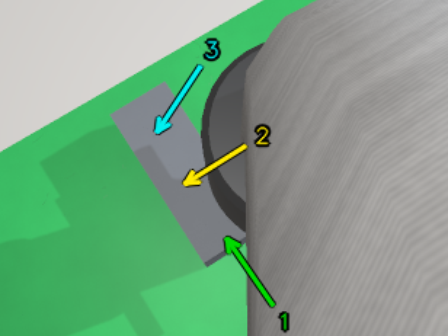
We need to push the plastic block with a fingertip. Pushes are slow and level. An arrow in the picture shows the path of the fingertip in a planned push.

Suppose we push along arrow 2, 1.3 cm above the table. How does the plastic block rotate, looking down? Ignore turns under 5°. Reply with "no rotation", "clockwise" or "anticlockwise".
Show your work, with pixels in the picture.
The push goes from (244, 146) to (185, 183).
In the picture, it goes mostly left.
The center of mass is at (187, 178). Projected to the push's height, it's at (188, 182).
The push's line passes through the center of mass.
Pushing left, through the center of mass, slides it with almost no turn.
Answer: no rotation
